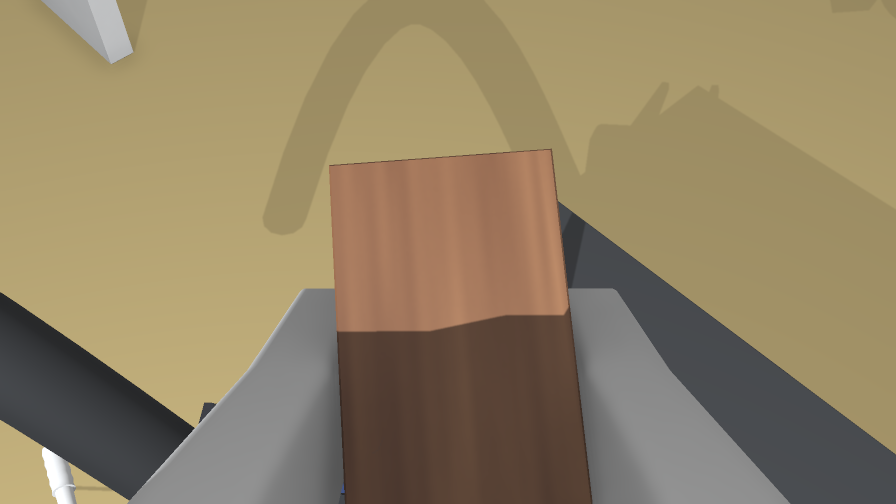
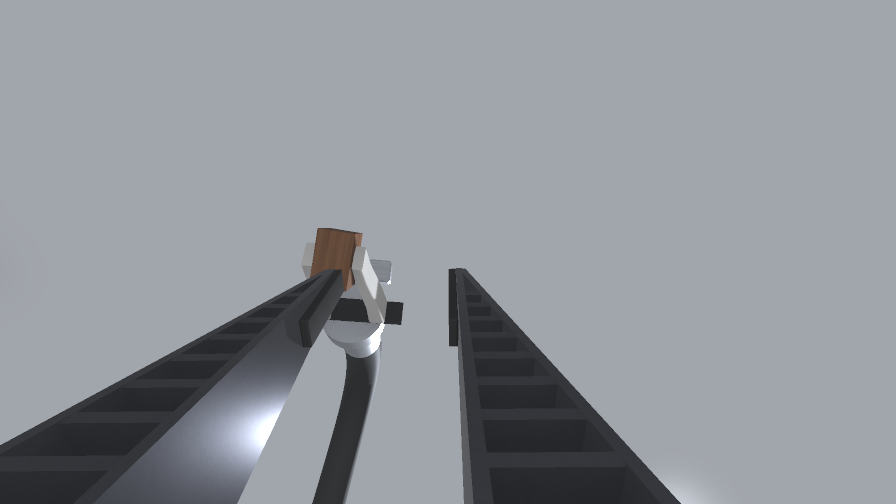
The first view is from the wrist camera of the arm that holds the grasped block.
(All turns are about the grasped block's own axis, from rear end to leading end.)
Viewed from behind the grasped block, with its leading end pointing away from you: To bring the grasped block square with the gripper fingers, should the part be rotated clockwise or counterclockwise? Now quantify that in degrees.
Clockwise, 4.6°
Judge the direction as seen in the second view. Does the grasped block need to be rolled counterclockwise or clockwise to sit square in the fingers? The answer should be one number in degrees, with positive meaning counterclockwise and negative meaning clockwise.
4.6
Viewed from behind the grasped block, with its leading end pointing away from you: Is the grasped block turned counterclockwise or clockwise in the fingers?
Counterclockwise
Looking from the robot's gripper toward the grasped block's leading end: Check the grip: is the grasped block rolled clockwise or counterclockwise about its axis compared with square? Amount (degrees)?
Counterclockwise, 4.6°
